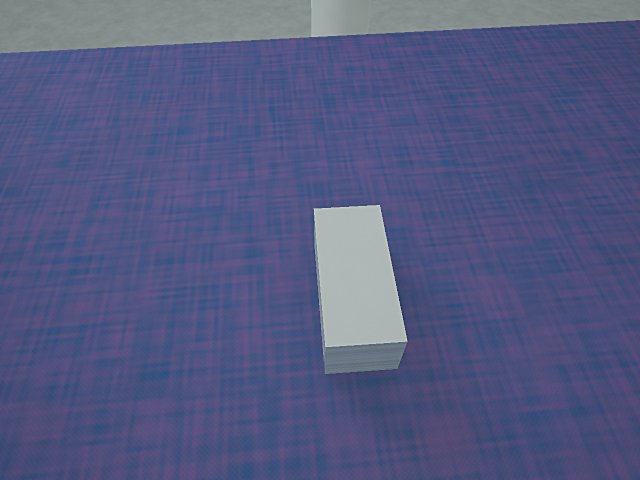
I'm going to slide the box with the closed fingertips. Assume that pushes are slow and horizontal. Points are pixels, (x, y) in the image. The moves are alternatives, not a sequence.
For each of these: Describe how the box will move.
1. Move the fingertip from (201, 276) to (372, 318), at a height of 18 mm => It slides, and turns counterclockwise by about 30° (seen from above).
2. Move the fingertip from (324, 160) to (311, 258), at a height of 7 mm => It slides, and turns counterclockwise by about 25° (seen from above).
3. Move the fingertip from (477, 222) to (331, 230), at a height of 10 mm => It slides, and turns counterclockwise by about 40° (seen from above).
